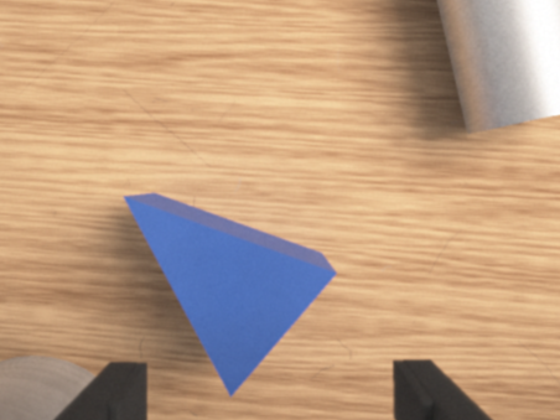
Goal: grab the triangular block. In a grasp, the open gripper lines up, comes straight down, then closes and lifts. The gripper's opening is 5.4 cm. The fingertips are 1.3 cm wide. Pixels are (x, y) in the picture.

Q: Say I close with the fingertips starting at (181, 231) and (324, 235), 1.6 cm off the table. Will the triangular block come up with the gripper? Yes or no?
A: No
